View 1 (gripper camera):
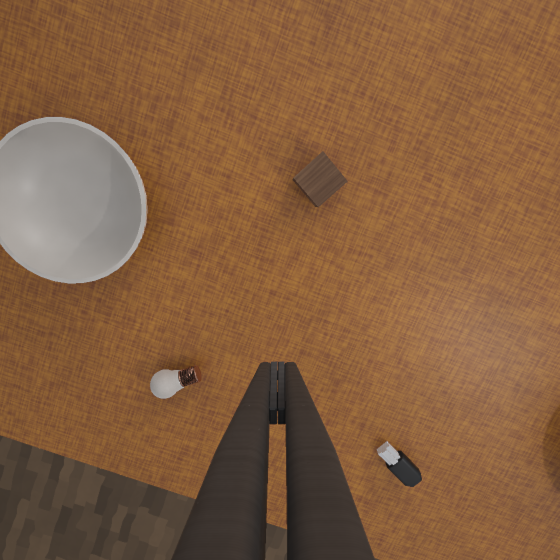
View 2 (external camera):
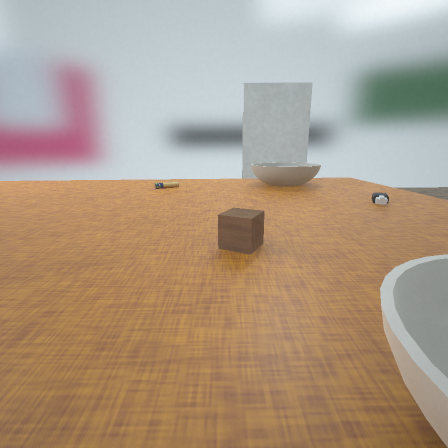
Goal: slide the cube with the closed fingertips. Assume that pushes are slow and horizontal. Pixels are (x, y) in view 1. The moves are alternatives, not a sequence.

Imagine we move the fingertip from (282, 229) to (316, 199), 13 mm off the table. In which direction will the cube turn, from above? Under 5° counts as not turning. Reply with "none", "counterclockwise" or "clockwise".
counterclockwise

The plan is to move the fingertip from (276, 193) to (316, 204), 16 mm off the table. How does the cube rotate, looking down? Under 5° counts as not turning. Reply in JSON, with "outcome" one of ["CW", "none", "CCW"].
{"outcome": "CCW"}

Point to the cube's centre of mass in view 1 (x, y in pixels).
(318, 180)

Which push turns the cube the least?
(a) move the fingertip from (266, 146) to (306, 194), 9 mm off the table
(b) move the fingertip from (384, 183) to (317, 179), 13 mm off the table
(b)
